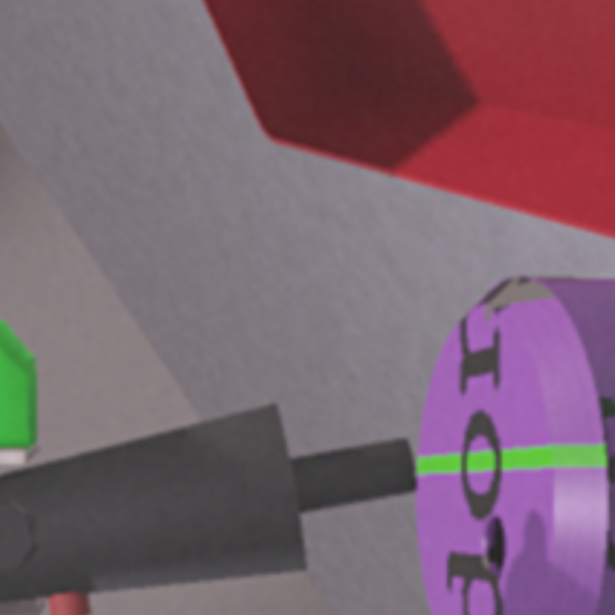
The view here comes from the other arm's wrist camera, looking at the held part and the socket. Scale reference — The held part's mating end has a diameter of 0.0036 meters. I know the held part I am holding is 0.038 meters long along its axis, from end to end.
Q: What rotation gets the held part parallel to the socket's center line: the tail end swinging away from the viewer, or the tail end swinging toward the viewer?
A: toward

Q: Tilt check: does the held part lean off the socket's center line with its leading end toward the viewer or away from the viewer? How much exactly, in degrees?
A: toward, 11°

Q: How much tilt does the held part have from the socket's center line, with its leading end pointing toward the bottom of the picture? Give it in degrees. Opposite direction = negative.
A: -10

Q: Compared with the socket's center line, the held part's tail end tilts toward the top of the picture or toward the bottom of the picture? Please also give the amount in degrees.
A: down, 10°

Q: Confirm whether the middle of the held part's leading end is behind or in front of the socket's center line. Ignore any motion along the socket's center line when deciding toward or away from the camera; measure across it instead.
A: in front

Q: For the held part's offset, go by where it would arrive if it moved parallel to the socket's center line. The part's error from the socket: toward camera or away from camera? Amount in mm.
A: Toward camera, 5.6 mm.
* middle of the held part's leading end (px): (411, 464)
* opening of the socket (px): (493, 545)
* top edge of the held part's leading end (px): (406, 436)
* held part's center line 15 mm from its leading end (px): (176, 507)
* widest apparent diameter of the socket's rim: 60 px
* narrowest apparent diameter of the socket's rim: 22 px
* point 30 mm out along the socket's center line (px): (47, 549)
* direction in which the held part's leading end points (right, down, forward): [0.98, -0.18, 0.02]
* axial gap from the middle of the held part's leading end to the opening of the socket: 0.77 cm
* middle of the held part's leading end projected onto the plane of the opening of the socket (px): (525, 465)
